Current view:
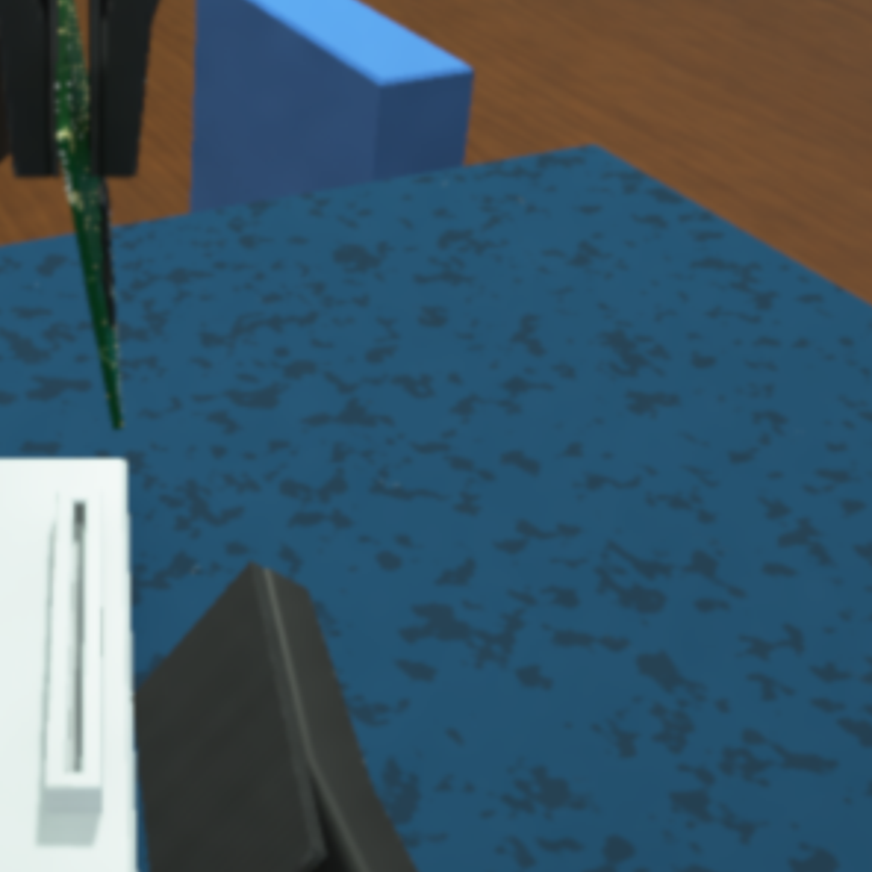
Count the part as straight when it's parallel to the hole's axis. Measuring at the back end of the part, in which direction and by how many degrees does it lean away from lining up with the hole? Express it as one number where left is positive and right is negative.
+10°
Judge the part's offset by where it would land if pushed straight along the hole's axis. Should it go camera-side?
No.
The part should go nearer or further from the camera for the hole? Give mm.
Further, 4 mm.
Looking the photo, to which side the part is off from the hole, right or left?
Right
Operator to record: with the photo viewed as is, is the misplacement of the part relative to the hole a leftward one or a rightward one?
Rightward
